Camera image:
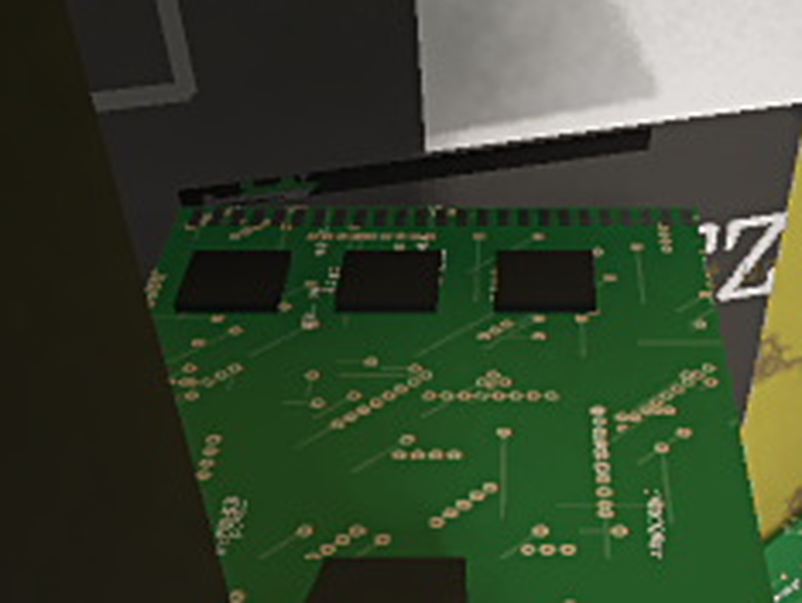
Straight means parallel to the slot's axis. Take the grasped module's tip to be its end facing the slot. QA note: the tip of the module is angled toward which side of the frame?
Right
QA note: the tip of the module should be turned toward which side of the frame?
Left
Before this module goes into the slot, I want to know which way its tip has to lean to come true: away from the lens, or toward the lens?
Toward the lens
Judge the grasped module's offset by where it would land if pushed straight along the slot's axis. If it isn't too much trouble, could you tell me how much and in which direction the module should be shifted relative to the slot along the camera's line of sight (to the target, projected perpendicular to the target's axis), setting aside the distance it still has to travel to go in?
2.8 mm away from the camera
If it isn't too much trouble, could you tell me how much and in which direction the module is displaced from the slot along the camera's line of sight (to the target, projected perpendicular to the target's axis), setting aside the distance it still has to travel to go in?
2.8 mm toward the camera
